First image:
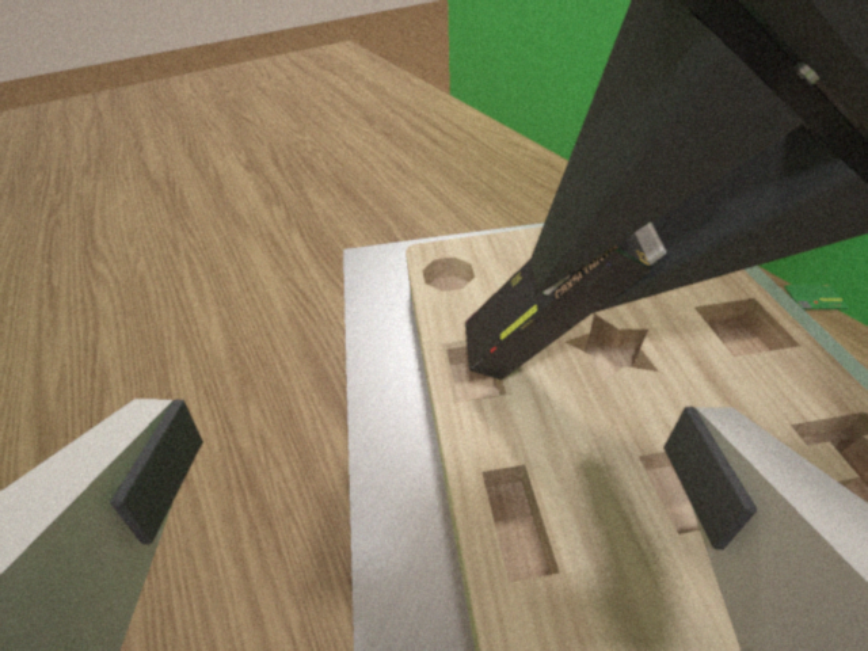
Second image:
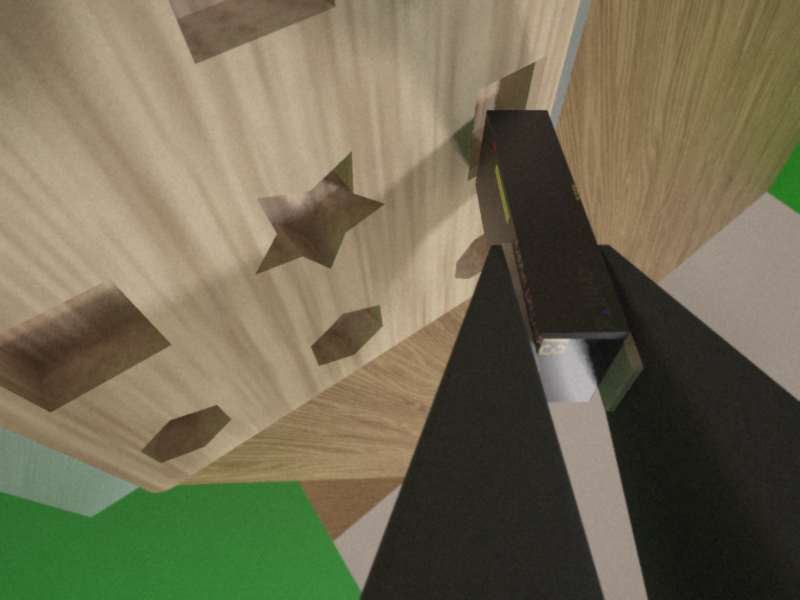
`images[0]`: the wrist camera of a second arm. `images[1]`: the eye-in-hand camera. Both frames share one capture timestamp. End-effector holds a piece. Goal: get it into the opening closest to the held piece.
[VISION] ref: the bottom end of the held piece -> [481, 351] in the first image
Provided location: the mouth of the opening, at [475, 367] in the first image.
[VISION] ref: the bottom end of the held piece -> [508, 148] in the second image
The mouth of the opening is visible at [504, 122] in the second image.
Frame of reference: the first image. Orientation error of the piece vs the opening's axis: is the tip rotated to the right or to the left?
Left
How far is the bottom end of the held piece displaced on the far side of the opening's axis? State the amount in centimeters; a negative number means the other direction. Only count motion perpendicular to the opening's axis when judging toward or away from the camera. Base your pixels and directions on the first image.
0.4
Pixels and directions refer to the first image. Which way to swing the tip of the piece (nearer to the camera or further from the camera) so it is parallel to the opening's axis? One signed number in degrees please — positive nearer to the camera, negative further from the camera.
1
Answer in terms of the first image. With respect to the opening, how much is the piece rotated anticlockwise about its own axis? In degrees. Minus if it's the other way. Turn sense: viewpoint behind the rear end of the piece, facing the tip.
-6
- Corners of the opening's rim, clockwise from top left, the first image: [446, 346], [489, 339], [506, 390], [458, 398]
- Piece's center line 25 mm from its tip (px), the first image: [519, 319]
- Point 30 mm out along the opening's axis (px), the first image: [476, 318]
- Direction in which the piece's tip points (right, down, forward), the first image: [-0.52, 0.54, 0.66]
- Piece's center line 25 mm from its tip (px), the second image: [523, 205]
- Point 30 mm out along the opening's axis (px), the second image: [579, 185]
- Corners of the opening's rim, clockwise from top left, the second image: [482, 94], [540, 64], [523, 146], [473, 173]
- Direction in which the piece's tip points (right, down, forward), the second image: [-0.03, -0.77, 0.64]
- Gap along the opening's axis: 0.6 cm
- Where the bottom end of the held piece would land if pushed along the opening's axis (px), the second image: [494, 136]
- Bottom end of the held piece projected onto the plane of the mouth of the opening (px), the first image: [481, 360]
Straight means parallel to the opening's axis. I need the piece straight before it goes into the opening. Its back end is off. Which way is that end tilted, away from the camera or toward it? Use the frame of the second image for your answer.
Toward the camera.
